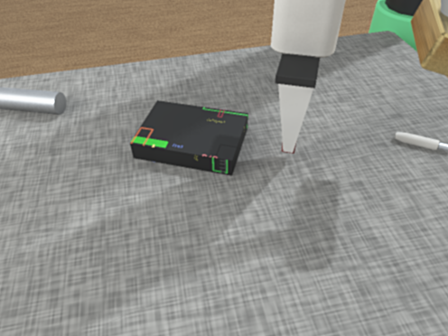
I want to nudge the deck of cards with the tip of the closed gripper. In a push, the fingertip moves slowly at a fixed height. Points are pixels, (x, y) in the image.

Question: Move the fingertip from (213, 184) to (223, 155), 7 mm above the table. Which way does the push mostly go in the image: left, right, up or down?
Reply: up

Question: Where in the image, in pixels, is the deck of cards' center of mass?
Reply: (191, 135)

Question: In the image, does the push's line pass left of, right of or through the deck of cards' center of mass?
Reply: Right of it

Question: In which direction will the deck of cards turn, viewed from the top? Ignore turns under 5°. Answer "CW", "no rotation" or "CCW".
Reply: CCW
